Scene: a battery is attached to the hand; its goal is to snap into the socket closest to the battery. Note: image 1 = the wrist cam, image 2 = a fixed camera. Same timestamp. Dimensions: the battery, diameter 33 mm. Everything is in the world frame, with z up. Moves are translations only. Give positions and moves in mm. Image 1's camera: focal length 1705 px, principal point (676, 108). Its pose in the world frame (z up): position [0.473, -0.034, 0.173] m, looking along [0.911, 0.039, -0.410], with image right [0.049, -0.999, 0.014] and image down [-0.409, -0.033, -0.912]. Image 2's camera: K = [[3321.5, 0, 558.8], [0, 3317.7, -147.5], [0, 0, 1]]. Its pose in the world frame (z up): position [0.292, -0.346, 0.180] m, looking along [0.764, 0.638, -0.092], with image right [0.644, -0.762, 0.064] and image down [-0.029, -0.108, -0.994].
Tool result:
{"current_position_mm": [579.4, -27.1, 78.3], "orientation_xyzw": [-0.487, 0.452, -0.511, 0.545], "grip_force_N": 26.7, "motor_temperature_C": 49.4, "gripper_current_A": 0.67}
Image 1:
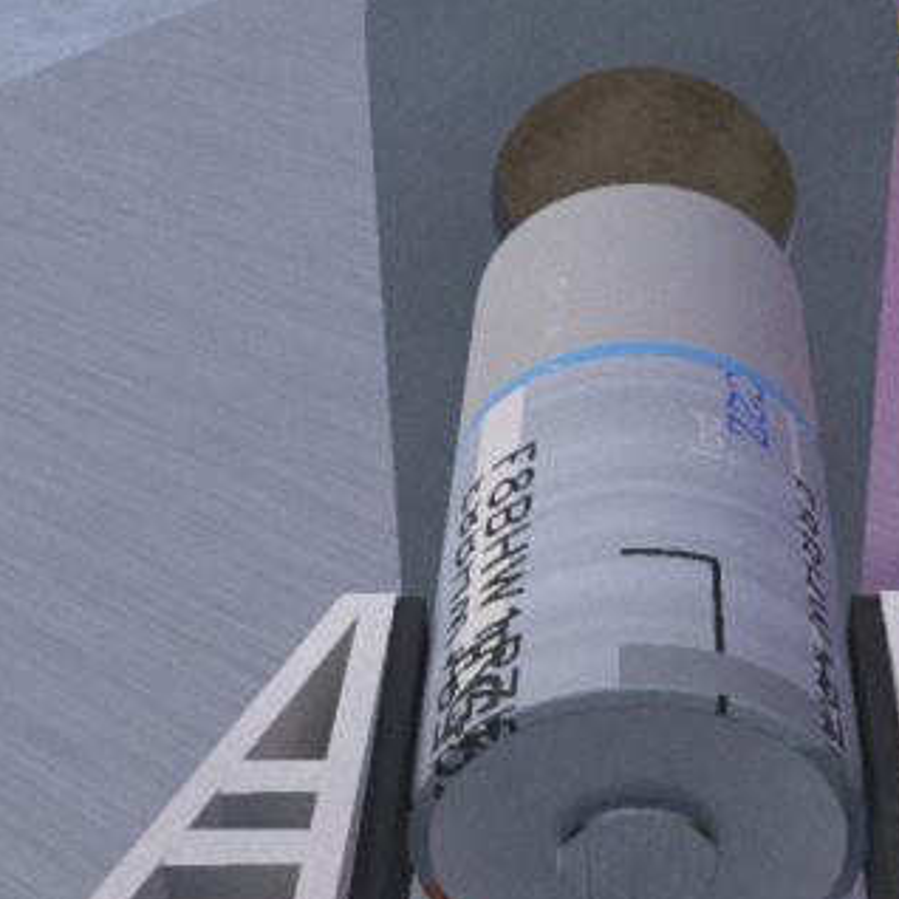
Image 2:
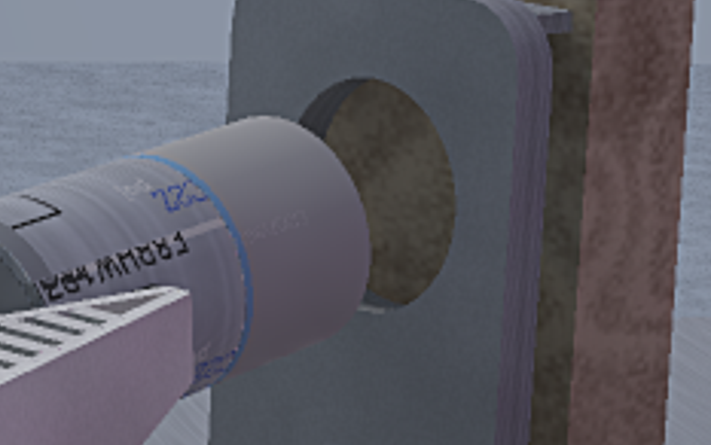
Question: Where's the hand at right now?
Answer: [579.4, -27.1, 78.3]
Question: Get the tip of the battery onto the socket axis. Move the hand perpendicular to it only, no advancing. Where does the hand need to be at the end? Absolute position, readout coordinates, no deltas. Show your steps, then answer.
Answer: Now at [579.4, -27.1, 78.3]
Move by [0.0, 0.8, 3.0]
x: 579.4 + 0.0 = 579.4
y: -27.1 + 0.8 = -26.3
z: 78.3 + 3.0 = 81.3
So: [579.4, -26.3, 81.3]
